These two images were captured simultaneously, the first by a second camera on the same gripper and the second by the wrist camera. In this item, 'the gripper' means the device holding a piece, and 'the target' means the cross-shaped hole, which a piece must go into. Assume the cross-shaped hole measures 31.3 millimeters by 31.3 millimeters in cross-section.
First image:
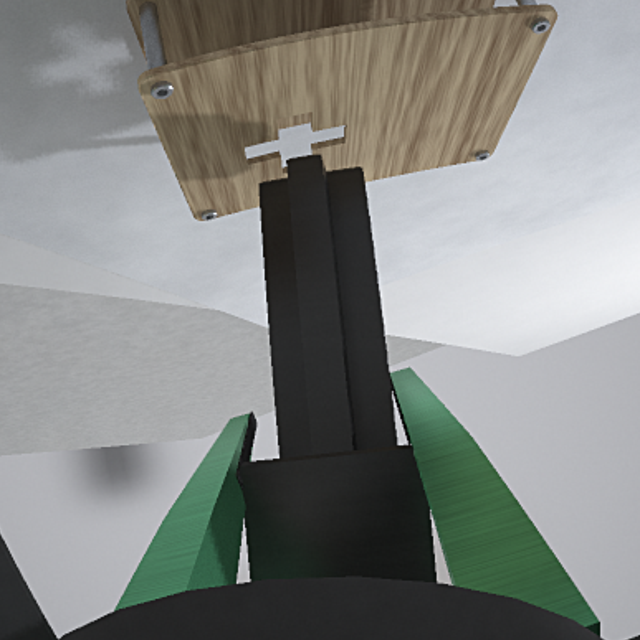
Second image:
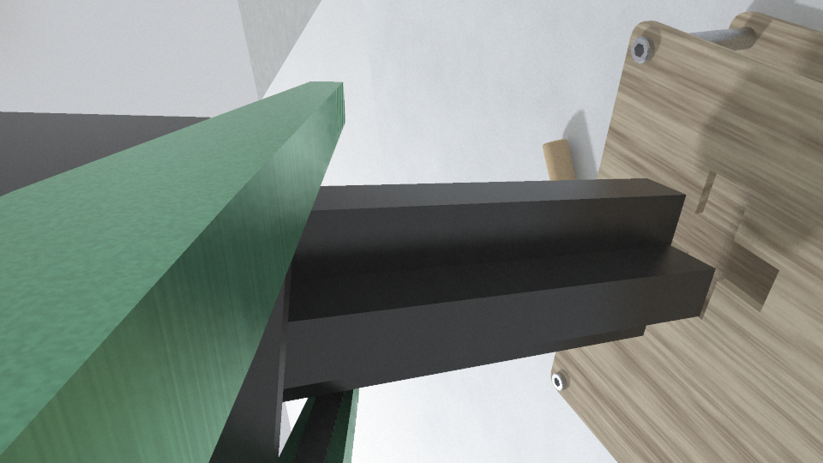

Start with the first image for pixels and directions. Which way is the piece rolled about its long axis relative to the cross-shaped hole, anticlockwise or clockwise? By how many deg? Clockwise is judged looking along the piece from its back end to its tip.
Anticlockwise, 8.6 degrees
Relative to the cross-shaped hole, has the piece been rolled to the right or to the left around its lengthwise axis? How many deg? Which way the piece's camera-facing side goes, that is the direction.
Left, 8.6 degrees
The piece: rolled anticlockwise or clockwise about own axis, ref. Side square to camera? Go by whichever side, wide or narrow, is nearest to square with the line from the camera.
Anticlockwise
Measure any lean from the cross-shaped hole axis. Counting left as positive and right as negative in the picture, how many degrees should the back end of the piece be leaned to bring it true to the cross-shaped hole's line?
-9.3°
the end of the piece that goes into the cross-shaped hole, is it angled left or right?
right
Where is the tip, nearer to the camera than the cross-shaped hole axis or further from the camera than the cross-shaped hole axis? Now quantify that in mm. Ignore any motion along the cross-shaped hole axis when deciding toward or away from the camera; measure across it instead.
Further, 3.8 mm
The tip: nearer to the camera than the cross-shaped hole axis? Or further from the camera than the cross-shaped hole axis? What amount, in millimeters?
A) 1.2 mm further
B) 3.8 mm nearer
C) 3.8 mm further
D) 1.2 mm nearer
C
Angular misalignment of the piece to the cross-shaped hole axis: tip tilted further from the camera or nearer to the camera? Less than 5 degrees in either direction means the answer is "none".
none
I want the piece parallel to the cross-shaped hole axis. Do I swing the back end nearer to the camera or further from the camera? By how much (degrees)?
Further, 1.3 degrees
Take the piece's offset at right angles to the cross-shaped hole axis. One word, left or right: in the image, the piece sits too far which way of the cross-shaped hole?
right
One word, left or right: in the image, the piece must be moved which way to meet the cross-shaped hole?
left
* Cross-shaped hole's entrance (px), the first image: x=296, y=144
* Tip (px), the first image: x=312, y=179
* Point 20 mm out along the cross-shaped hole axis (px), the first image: x=313, y=199
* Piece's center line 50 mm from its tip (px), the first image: x=328, y=337
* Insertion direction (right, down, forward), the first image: [-0.26, -0.95, 0.16]
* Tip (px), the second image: x=649, y=257
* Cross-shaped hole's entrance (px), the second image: x=705, y=247
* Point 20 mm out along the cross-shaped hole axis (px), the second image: x=630, y=268
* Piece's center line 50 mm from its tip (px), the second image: x=439, y=279
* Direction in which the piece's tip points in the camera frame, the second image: [0.88, -0.06, 0.46]
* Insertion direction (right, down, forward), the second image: [0.91, -0.19, 0.38]
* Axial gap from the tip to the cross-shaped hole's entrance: 11.4 mm
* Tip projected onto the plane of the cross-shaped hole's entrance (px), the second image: x=690, y=246
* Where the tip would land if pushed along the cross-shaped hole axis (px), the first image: x=303, y=149
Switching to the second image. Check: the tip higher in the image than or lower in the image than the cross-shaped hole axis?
Higher
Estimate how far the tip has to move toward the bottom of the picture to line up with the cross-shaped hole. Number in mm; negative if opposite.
1.1
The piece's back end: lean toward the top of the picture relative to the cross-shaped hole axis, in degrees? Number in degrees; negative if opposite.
6.6
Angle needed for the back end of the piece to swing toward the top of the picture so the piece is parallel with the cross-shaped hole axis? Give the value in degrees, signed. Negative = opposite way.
-6.6
